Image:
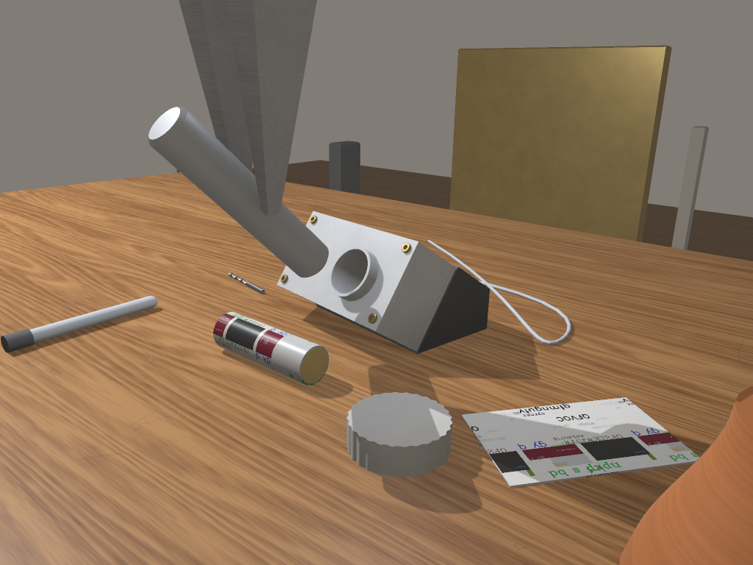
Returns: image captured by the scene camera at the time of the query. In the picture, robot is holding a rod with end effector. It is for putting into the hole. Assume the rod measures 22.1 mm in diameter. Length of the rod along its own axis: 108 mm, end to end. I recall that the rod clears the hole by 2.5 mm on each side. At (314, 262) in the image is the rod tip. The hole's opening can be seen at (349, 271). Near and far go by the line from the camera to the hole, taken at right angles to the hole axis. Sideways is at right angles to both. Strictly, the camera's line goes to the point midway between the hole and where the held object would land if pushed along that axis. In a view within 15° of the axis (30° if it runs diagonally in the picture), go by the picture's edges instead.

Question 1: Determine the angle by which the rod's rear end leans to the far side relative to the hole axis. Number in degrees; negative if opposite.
0
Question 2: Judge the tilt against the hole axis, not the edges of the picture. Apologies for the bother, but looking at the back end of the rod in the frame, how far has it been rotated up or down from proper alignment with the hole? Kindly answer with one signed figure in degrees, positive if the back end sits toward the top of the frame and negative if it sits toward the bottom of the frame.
+11°
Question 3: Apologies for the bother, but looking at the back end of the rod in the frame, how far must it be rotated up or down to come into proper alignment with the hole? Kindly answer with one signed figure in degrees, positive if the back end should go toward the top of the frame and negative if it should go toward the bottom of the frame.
-11°
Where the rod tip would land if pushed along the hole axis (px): (339, 276)
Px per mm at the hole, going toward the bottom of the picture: 1.8
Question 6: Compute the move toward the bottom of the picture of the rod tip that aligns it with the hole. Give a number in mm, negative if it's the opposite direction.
-5.3
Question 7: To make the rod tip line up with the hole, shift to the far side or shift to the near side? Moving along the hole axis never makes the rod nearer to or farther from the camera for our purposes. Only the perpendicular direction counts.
Near side
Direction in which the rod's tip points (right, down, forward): [0.52, 0.52, 0.67]
